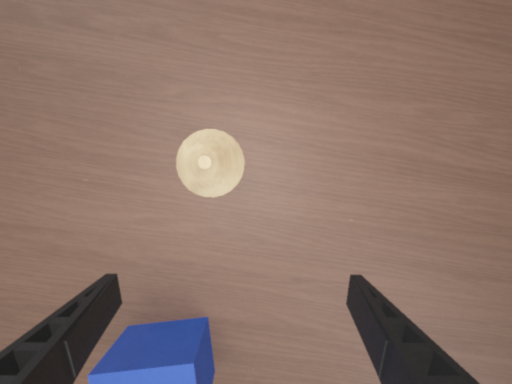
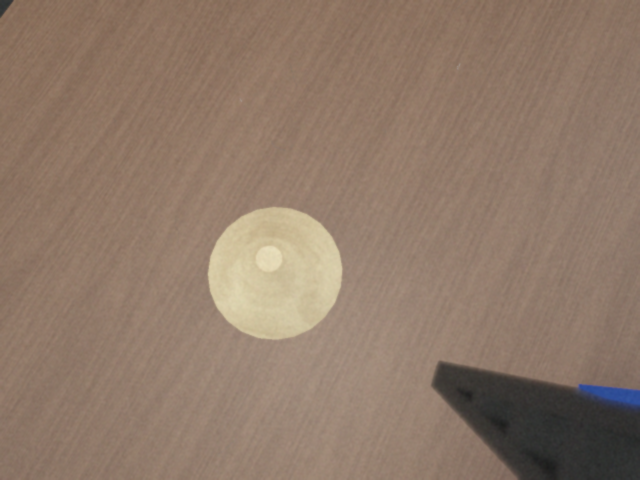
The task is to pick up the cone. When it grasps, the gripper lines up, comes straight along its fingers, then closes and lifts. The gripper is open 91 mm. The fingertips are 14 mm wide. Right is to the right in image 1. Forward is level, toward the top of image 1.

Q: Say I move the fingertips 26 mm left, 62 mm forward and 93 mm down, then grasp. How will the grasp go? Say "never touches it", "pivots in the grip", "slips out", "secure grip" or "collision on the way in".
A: slips out

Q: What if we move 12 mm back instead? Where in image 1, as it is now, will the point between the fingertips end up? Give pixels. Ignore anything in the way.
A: (234, 318)

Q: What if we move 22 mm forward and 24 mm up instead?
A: (228, 252)

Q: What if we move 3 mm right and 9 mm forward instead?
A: (241, 267)

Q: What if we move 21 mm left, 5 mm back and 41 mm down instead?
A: (200, 266)

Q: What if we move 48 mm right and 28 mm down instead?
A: (333, 265)

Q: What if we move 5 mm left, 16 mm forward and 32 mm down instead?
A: (228, 231)

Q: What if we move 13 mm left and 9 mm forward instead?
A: (201, 267)

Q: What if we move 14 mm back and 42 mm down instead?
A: (239, 282)
